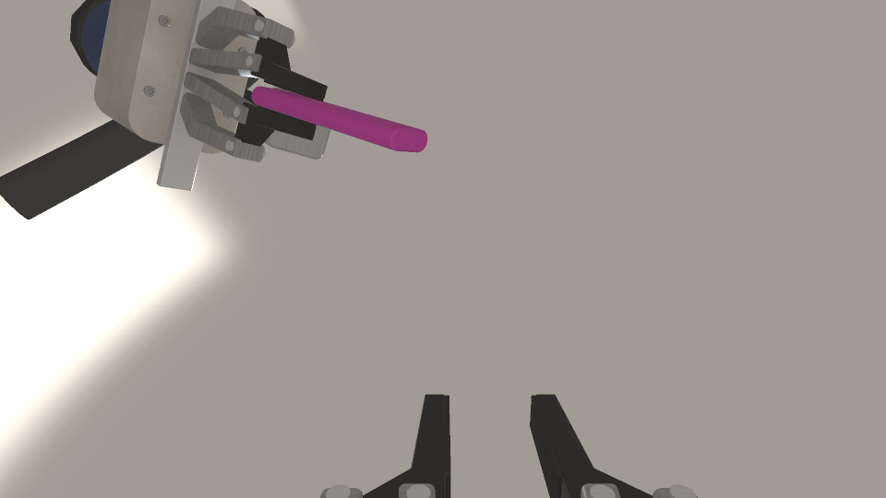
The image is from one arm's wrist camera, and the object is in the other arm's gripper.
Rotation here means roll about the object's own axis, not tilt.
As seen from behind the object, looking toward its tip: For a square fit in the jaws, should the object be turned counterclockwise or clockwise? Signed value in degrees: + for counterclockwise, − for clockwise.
+9
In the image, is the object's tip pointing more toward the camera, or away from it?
toward
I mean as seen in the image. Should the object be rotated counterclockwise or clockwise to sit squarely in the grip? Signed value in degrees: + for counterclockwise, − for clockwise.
-9
